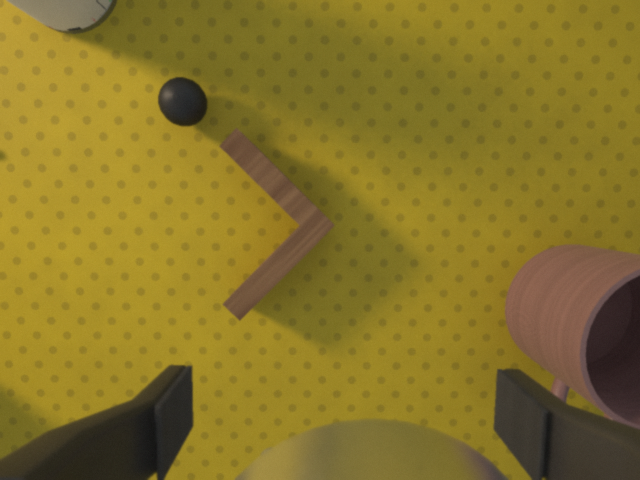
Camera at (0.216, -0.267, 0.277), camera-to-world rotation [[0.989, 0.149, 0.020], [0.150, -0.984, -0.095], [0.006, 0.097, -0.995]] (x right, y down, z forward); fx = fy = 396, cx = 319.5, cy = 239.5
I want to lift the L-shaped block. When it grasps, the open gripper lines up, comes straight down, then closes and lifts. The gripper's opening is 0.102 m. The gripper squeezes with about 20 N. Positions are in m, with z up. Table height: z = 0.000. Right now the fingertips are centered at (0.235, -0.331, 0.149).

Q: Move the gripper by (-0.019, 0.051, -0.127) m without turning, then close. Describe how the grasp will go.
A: It's held firmly, and lifts cleanly.

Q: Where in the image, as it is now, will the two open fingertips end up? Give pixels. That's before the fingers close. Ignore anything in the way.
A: (234, 220) and (393, 222)

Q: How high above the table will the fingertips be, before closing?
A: 0.023 m
